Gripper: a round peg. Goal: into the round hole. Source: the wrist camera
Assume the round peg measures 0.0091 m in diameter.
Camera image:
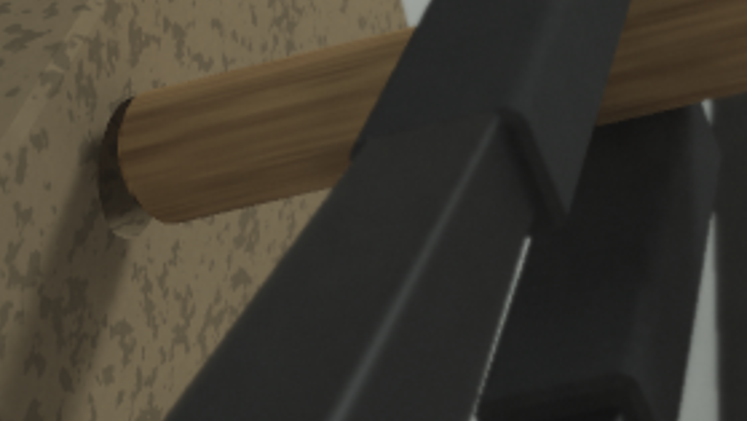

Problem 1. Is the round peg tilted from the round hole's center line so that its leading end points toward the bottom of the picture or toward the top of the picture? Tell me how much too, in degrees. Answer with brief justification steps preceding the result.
Leading end at (153, 159)
30 mm back along its center line: (579, 57)
If it were straight, that would be at (601, 155)
The difference has a component of 96.5 px toward the top of the picture
At about 15.41 px/mm, that's 96.5 / 15.41 = 6.3 mm
Its tail end leans asin(6.3 / 30) = 12° that way, so its leading end points toward the bottom of the picture
Answer: 12 degrees down

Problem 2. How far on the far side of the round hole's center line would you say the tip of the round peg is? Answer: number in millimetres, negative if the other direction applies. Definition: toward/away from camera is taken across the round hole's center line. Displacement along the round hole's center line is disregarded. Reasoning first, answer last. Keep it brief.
Leading end at (153, 159), round hole at (133, 167)
Gap along the axis ≈ 2.3 mm
Pushed straight in, it lands at (119, 159)
Its miss has a component of 13.8 px to the near side
Scale that way ≈ 7.19 px/mm
Offset = 13.8 / 7.19 = 1.9 mm
Answer: -1.9

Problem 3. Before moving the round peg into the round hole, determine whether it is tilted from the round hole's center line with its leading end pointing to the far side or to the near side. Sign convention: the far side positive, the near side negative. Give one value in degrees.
+7

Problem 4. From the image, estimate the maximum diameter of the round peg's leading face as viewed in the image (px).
114

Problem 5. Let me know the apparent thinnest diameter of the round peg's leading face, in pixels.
66

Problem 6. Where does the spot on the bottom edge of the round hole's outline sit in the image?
(129, 238)

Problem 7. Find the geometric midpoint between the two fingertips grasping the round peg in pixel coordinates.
(608, 31)
